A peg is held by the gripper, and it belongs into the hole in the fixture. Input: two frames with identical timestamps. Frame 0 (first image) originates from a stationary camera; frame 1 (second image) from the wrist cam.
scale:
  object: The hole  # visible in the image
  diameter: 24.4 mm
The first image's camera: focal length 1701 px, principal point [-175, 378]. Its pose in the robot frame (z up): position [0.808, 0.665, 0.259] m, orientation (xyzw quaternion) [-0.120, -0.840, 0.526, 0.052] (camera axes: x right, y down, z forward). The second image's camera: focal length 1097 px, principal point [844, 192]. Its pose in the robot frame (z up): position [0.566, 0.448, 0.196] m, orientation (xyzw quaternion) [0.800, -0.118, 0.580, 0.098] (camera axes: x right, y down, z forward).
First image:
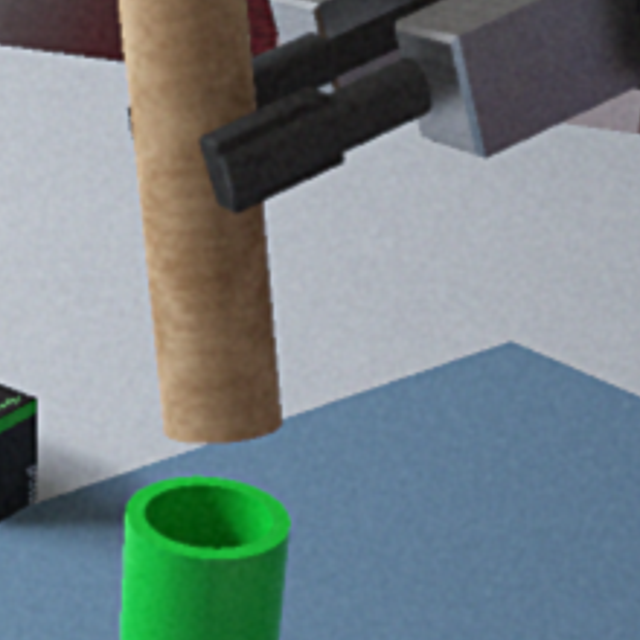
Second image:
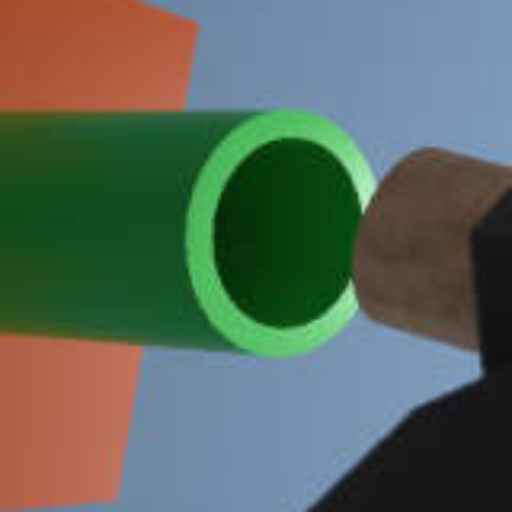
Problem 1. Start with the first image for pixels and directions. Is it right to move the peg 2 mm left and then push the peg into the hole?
No. Tilt the peg's rear end 9° right and 12° towards the camera, pivoting on its tip. Then make that move, and guide it straight in.
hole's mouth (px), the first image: [207, 515]
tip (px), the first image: [222, 427]
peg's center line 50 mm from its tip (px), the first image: [197, 164]
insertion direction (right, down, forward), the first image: [0.04, 0.90, 0.44]
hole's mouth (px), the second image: [293, 232]
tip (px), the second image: [413, 236]
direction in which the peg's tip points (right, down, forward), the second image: [-0.95, -0.24, 0.19]
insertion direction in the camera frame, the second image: [-0.95, -0.02, 0.31]
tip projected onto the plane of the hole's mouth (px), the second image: [283, 230]
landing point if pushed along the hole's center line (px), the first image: [216, 516]
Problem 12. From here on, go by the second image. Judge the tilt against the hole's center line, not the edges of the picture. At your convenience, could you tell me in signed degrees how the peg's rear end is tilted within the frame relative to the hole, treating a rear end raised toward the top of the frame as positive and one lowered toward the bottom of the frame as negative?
-12°
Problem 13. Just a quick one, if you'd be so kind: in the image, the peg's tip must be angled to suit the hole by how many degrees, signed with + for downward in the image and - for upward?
+12°
